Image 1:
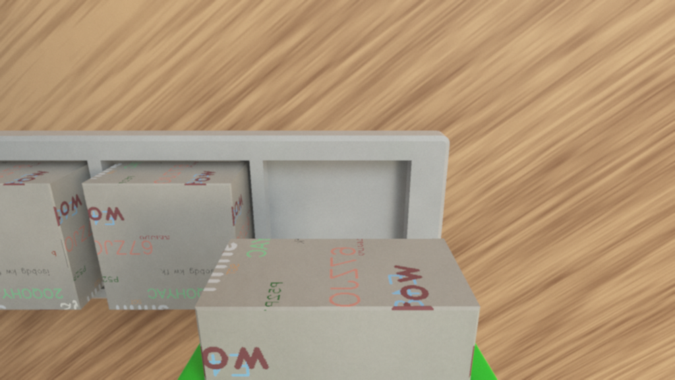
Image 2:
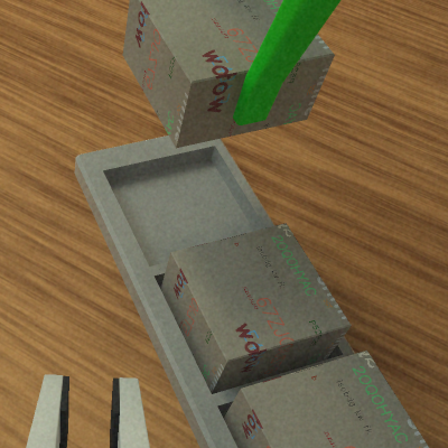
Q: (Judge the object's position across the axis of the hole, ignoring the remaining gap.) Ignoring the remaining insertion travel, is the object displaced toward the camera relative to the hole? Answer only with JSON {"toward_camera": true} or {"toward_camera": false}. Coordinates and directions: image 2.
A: {"toward_camera": true}
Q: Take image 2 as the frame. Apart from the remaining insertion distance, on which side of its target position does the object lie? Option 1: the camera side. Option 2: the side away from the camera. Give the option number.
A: 1
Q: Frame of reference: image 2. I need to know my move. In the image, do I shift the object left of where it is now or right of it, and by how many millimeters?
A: Right of it, 1.3 mm
